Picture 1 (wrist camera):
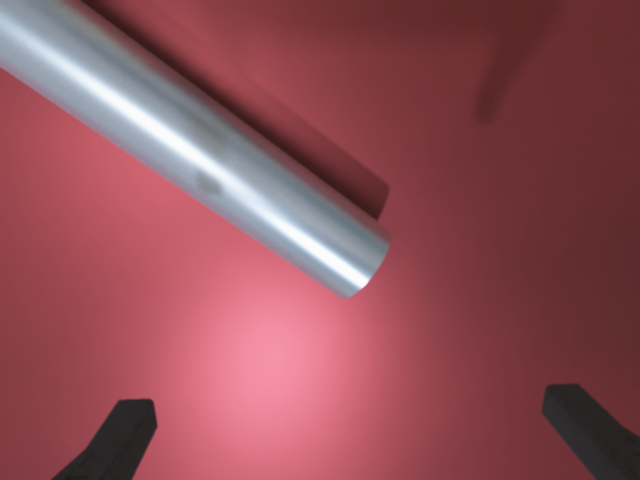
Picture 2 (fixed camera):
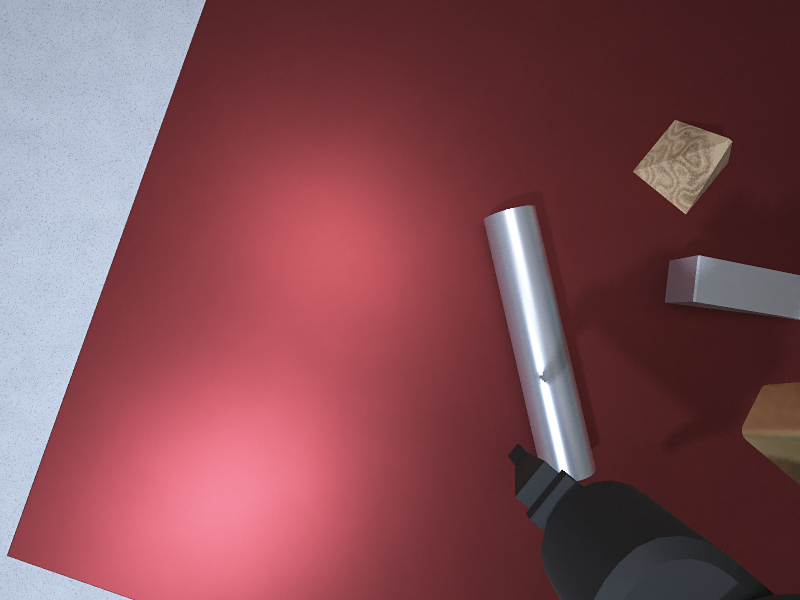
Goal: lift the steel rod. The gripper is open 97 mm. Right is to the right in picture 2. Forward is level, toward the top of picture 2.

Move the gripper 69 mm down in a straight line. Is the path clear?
Yes
